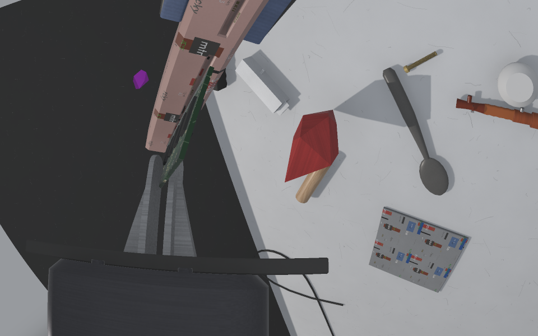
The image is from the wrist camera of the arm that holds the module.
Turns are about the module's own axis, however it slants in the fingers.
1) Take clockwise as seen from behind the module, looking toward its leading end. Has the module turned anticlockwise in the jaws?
no
